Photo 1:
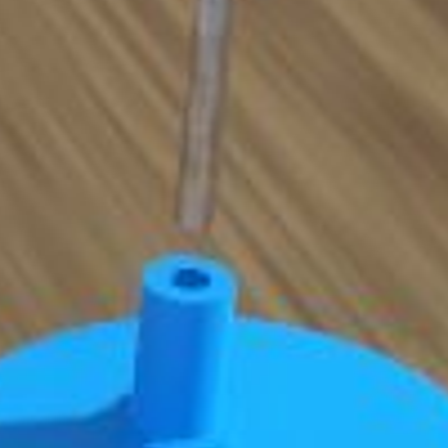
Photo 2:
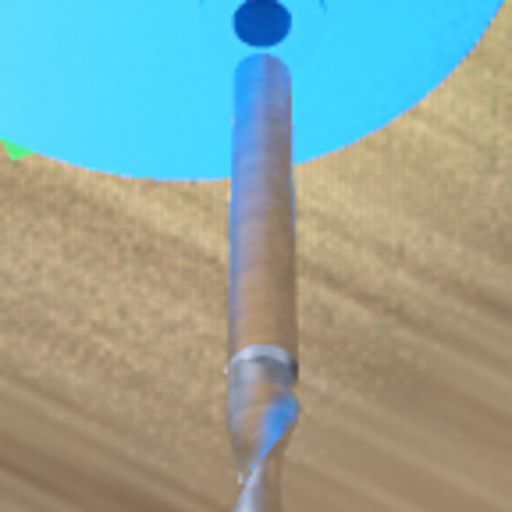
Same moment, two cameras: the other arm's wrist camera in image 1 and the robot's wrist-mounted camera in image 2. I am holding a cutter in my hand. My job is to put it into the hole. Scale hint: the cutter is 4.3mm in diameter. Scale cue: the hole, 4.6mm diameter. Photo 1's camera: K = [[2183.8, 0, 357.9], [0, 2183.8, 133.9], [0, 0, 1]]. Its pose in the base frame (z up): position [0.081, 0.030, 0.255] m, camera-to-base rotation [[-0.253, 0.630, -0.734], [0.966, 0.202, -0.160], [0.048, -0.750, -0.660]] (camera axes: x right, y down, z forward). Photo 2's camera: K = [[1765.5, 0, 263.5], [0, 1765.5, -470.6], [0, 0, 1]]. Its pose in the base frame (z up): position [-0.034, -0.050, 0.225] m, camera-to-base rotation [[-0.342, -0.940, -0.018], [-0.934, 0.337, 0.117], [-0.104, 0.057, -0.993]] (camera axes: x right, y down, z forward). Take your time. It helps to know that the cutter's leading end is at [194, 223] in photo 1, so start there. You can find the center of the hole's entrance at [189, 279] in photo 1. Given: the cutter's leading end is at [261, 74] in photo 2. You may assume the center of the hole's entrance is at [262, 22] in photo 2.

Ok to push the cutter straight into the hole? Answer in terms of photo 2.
Yes. It's lined up and straight, so push it straight in.
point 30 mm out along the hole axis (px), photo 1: [215, 14]
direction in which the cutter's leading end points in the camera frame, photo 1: [-0.12, 0.90, 0.42]
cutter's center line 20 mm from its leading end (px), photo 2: [262, 271]
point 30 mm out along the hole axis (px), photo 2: [261, 313]
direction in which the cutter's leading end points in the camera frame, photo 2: [0.00, -0.33, 0.94]
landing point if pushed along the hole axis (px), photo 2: [262, 21]
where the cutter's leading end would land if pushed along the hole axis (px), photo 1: [188, 279]
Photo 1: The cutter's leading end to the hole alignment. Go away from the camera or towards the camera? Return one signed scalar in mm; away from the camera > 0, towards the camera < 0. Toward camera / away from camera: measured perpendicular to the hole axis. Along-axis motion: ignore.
0
